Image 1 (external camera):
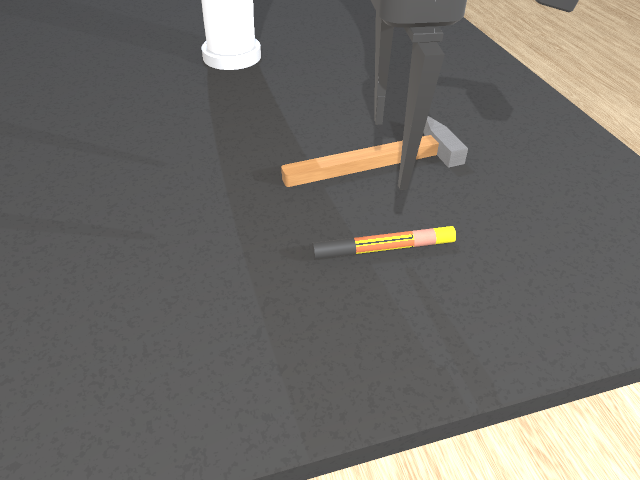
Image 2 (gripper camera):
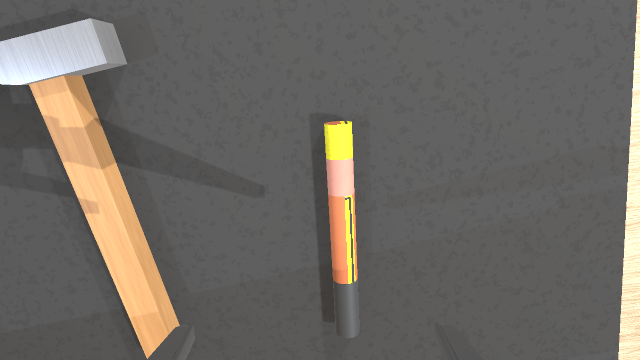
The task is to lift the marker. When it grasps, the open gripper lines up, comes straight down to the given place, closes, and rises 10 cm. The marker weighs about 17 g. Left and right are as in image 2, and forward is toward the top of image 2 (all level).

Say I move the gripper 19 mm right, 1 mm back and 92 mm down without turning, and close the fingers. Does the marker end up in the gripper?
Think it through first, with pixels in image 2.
Open fingertips: [270, 236] and [419, 235]
Their height above the table: 7 mm
Way in: clear.
The fingers overlap it by 9 mm from their tips.
Width at the pads: 15 mm
Once gripped, the pads press on it head-on.
Weight: about 17 g
Center of mass: [343, 235], 1 mm horizontally from the middle of where it's gripped
The pads can hold that.
Answer: Yes

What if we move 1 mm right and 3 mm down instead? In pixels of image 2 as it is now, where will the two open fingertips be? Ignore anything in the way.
[199, 327] and [435, 325]

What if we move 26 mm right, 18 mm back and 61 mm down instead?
[277, 288] and [444, 287]

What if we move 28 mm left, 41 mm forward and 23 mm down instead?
[135, 213] and [359, 212]

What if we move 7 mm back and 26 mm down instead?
[212, 307] and [415, 305]
